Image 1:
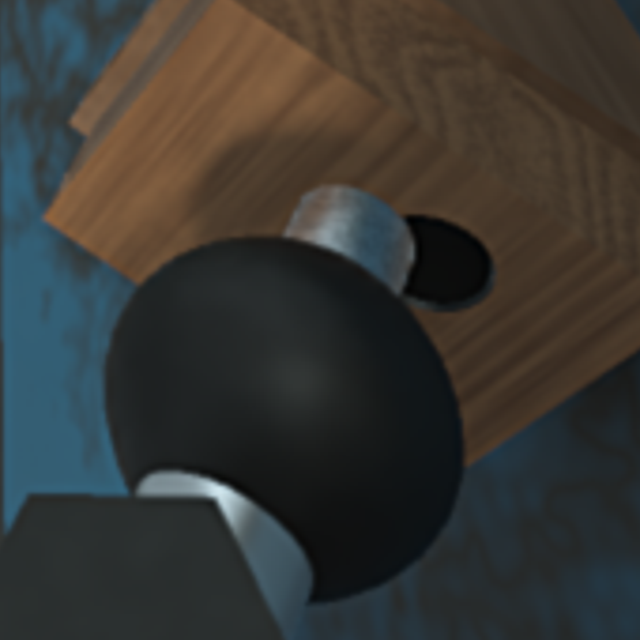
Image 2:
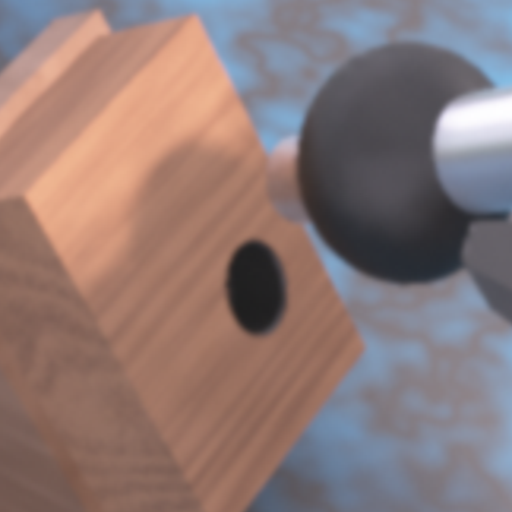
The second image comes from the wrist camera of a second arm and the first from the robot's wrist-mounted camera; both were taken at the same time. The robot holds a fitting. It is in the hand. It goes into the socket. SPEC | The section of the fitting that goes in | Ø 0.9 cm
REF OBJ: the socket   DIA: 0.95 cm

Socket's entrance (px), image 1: [429, 264]
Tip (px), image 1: [355, 229]
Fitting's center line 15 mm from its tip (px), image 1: [283, 395]
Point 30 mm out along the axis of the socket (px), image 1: [374, 623]
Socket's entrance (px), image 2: [257, 288]
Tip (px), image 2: [296, 180]
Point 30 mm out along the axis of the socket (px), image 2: [499, 260]
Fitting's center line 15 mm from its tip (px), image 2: [400, 165]
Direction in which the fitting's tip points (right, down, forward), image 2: [-0.56, -0.01, 0.83]
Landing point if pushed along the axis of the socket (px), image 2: [242, 189]
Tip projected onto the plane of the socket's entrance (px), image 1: [370, 165]

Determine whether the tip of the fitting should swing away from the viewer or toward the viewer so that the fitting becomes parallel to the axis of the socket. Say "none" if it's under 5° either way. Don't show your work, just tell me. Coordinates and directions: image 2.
Toward

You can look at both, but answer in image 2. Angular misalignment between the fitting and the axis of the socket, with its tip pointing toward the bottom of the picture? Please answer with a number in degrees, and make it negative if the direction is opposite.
0

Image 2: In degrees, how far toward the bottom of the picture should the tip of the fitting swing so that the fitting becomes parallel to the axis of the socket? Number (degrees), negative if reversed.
0
